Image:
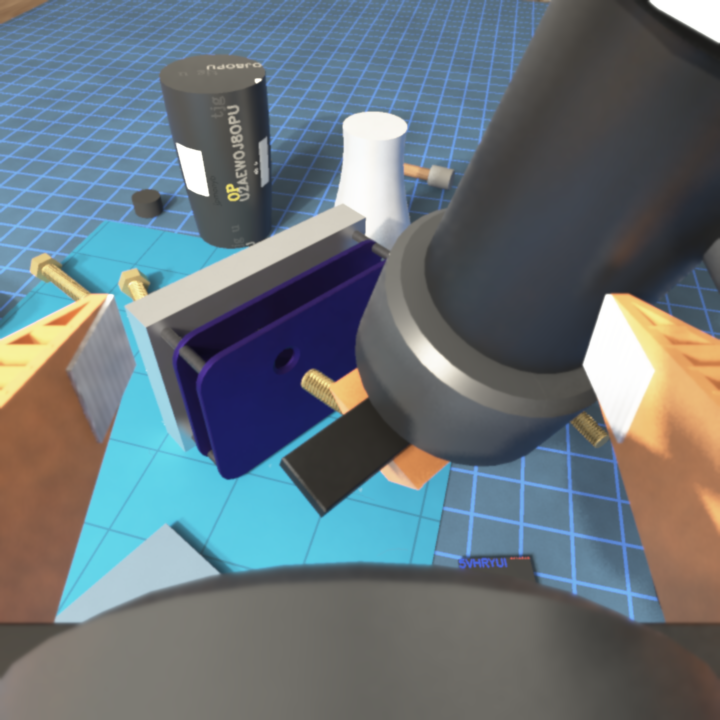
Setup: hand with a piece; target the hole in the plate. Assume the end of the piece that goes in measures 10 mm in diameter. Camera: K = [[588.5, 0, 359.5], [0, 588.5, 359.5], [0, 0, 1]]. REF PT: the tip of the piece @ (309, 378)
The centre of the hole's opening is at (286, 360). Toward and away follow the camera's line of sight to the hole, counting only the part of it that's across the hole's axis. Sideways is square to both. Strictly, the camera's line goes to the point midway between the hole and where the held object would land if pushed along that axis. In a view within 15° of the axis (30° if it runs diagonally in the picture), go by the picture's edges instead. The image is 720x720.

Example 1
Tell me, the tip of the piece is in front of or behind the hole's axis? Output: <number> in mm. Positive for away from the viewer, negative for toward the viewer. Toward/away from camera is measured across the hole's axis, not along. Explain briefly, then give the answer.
Leading end at (309, 378), hole at (286, 360)
Gap along the axis ≈ 15.6 mm
Pushed straight in, it lands at (286, 358)
Its miss has a component of 1.3 px toward the viewer
Scale that way ≈ 1.31 px/mm
Offset = 1.3 / 1.31 = 1.0 mm
Final answer: -1.0
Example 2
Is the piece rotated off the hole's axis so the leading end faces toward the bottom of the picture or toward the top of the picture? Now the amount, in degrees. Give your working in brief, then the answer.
Leading end at (309, 378)
10 mm back along its center line: (326, 390)
If it were straight, that would be at (324, 391)
The difference has a component of 2.2 px toward the top of the picture
At about 2.4 px/mm, that's 2.2 / 2.4 = 0.9 mm
Its rear end leans asin(0.9 / 10) = 5° that way, so its leading end points toward the bottom of the picture
Final answer: 5° down
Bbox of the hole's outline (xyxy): [276, 349, 296, 371]
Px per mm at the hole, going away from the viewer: 1.3
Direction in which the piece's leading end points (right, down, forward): [-0.76, -0.47, 0.45]
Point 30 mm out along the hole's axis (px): (332, 399)
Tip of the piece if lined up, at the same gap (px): (309, 379)
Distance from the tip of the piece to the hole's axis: 1.1 mm
